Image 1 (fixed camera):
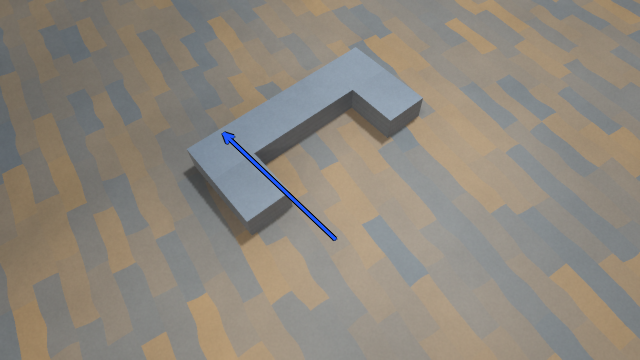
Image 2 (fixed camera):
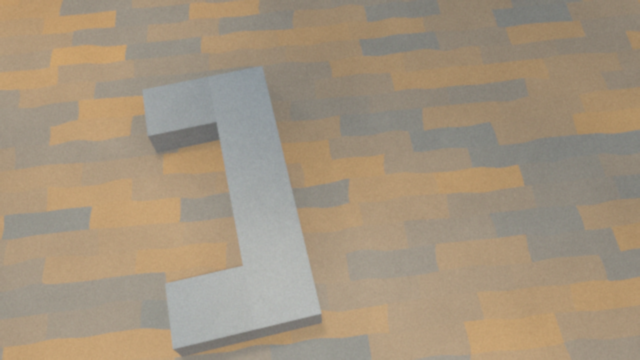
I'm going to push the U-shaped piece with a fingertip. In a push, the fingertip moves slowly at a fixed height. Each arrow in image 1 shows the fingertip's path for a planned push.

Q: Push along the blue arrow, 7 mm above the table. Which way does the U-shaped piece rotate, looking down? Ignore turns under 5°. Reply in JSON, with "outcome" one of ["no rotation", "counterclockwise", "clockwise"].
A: {"outcome": "clockwise"}
